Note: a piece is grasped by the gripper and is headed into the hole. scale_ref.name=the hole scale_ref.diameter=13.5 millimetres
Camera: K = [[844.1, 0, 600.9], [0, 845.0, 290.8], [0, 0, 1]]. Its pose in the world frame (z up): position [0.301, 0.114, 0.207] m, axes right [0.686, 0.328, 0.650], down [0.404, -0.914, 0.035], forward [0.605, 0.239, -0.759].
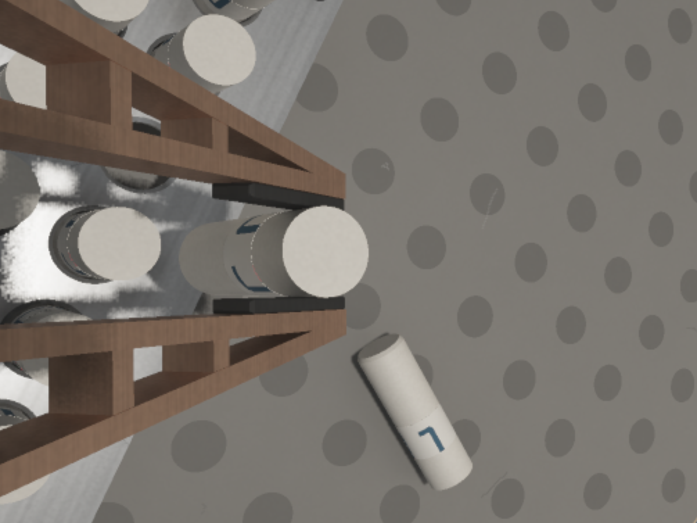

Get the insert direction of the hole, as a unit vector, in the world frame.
[0.00, 0.00, -1.00]
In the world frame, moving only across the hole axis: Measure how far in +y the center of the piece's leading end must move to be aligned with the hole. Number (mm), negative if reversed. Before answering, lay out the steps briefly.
Move right ≈ -4.6 mm, along [0.90, 0.43, 0.00]
Move down in the image ≈ -20.4 mm, along [0.43, -0.90, 0.00]
y: -4.6 × 0.43 + -20.4 × -0.9 = 16.4 mm
=> 16.4
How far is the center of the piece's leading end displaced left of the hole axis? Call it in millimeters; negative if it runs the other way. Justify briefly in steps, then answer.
Tip at [215, 259], hole at [141, 155]
Gap along the axis ≈ 31.5 mm
Pushed straight in, it lands at [168, 258]
Its miss has a component of 25.1 px right
Scale that way ≈ 5.5 px/mm
Offset = 25.1 / 5.5 = 4.6 mm
=> -4.6
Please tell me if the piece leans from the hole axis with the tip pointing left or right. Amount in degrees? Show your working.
Tip at [215, 259]
30 mm back along its center line: [288, 254]
If it were straight, that would be at [276, 260]
The difference has a component of 12.3 px right
At about 6.76 px/mm, that's 12.3 / 6.76 = 1.8 mm
Its rear end leans asin(1.8 / 30) = 3° that way, so its tip points left
=> left, 3°
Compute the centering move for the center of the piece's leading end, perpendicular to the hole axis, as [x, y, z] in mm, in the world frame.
[-12.9, 16.4, 0.0]
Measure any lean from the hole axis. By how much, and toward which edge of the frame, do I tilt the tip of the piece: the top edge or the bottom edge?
2° toward the top edge
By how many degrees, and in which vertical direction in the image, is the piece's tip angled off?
2° down
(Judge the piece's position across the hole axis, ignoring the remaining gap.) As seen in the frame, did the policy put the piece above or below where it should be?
Below
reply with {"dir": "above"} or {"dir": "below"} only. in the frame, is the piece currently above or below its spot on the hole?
{"dir": "below"}
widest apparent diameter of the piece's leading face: 68 px
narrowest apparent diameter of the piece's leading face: 64 px
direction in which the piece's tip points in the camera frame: [-0.69, 0.00, 0.72]
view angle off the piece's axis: 19°
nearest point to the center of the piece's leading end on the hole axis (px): [184, 139]
